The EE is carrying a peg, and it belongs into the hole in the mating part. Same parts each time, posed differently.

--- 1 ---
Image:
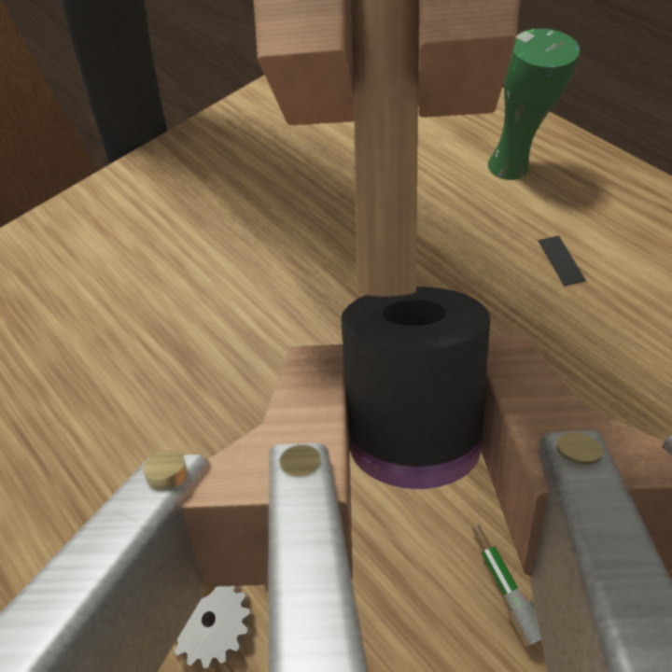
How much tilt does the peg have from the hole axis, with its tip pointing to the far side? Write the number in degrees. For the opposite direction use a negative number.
-11
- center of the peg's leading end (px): (386, 290)
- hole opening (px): (414, 312)

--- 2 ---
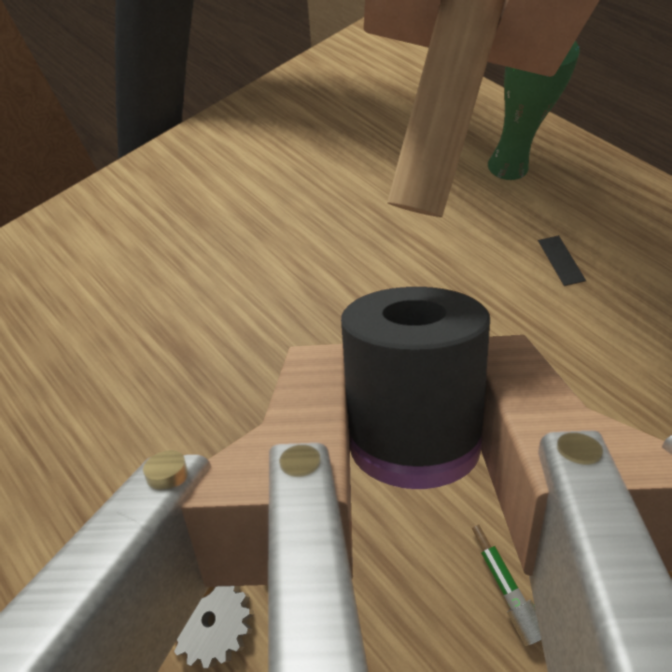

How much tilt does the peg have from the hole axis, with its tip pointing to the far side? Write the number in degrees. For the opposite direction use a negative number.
-18
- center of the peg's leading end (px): (414, 210)
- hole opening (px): (414, 312)

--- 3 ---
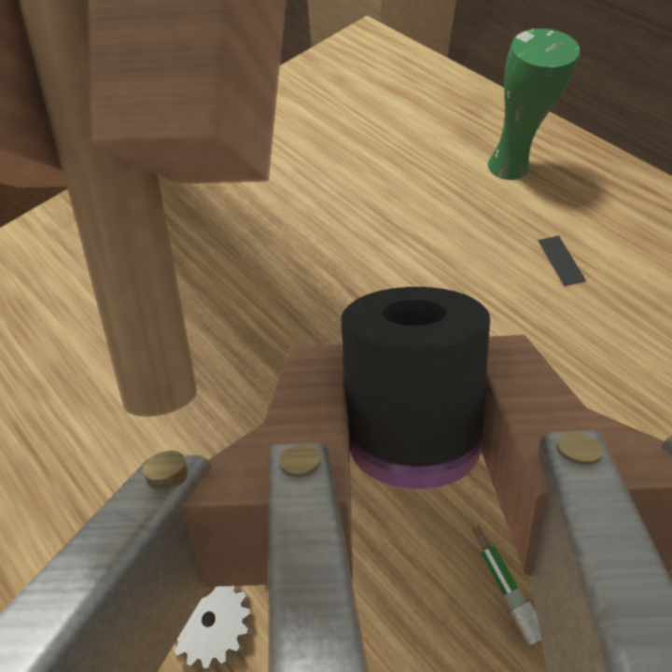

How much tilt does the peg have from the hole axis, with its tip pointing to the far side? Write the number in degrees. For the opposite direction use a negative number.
-1
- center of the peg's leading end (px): (160, 396)
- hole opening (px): (414, 312)

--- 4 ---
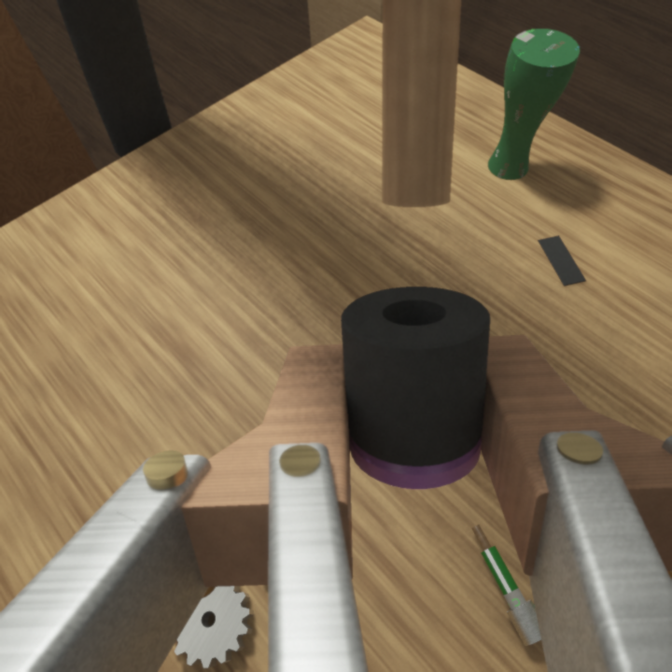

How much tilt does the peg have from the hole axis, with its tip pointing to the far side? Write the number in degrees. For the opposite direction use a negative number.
-2
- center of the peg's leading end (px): (415, 200)
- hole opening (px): (414, 312)

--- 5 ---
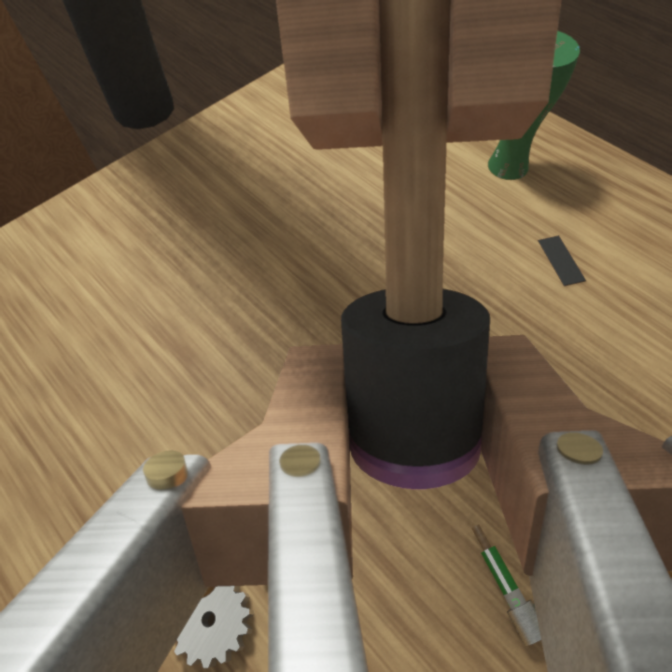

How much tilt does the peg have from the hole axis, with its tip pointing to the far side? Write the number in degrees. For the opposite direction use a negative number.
0
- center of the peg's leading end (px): (414, 311)
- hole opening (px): (414, 312)

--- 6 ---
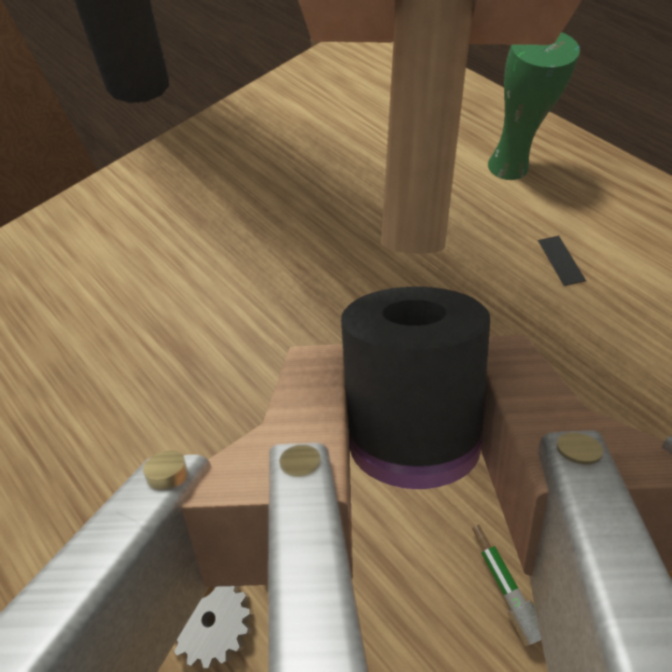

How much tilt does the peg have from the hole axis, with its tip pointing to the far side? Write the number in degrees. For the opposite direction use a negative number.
-1
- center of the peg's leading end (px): (412, 244)
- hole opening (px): (414, 312)

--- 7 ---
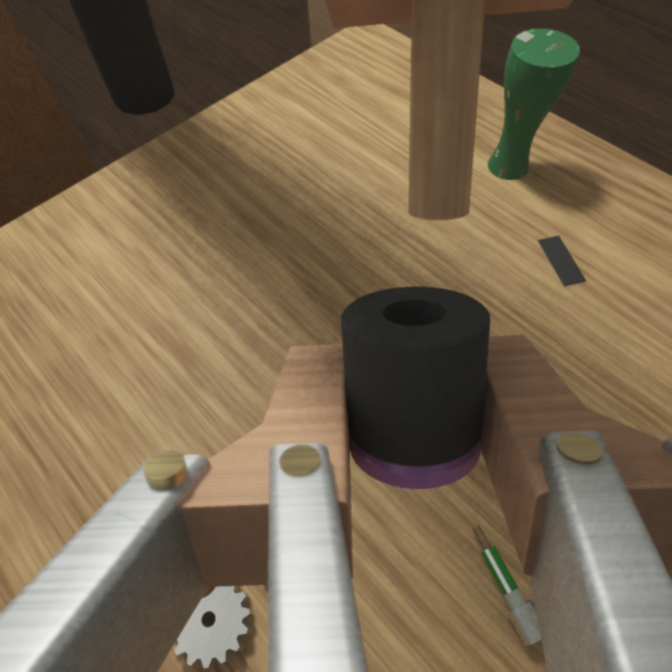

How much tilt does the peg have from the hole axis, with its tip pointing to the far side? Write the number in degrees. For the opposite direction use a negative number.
2
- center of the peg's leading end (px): (438, 211)
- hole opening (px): (414, 312)

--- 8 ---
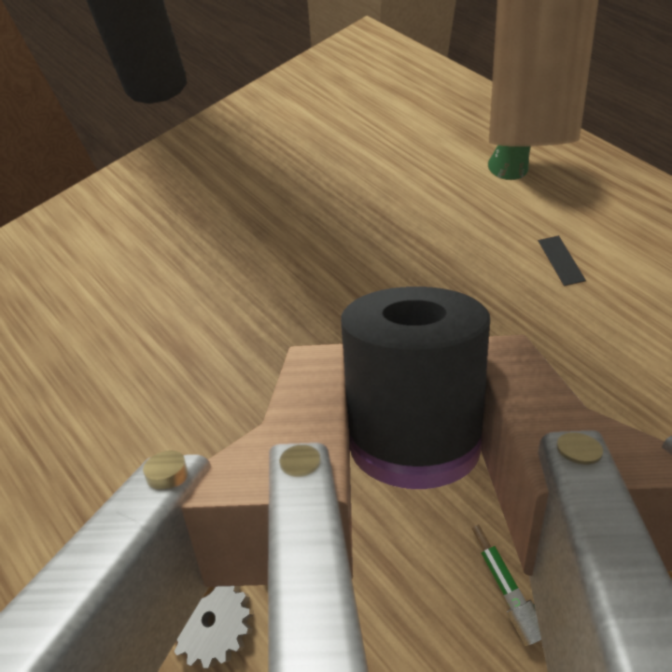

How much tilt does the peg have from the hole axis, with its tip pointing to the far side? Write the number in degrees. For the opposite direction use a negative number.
0
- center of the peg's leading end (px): (532, 140)
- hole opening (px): (414, 312)
